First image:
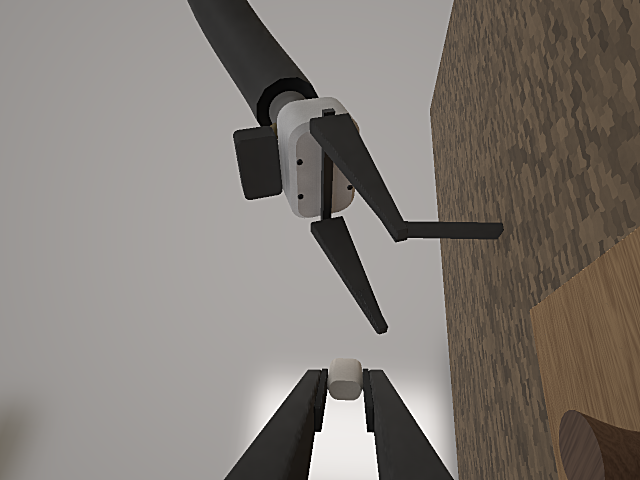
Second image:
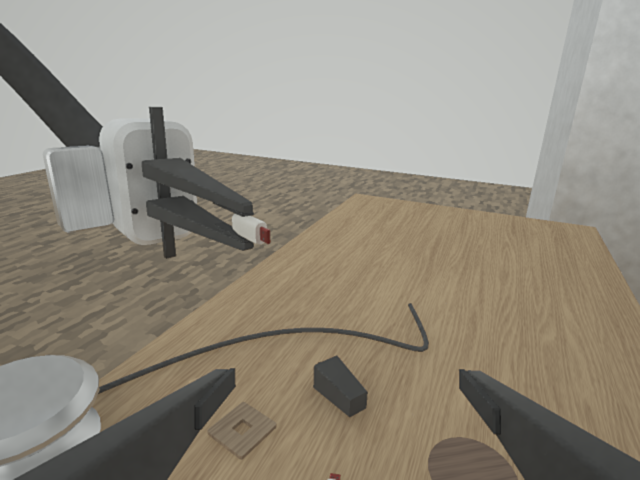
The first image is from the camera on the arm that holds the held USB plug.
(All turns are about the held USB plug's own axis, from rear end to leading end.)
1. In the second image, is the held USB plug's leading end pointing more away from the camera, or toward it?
toward
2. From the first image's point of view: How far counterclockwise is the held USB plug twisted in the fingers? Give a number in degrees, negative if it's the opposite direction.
-2
